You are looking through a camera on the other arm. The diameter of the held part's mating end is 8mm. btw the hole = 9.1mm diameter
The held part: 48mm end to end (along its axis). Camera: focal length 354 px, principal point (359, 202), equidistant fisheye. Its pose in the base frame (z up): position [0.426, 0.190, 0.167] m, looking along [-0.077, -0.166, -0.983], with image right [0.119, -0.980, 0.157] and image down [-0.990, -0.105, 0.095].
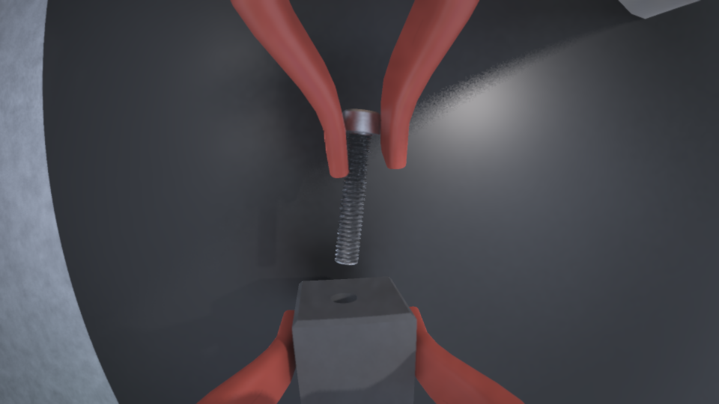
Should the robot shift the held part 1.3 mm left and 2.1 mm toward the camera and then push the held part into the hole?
No. Swing the held part's rear end 8° left, pivoting on its tip. Then make that move, and push it straight in.
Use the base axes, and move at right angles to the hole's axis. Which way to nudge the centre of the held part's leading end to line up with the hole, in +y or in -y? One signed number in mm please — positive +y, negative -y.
1.5
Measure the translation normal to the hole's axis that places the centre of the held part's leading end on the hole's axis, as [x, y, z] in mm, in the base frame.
[-0.2, 1.5, 2.0]
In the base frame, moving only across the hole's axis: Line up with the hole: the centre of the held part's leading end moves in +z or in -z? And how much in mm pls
+z, 2.0 mm
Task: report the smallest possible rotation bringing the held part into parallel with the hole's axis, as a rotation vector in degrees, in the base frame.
[0, 2, 8]
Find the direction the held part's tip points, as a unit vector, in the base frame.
[-1.00, -0.02, -0.04]
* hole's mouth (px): (343, 298)
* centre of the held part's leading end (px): (346, 261)
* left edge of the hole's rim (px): (330, 298)
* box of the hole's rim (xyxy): [330, 293, 357, 303]
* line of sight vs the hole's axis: 68°
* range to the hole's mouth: 11.8 cm
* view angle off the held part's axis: 73°
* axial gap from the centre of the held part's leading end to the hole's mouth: 11.9 mm
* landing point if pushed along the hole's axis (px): (347, 295)
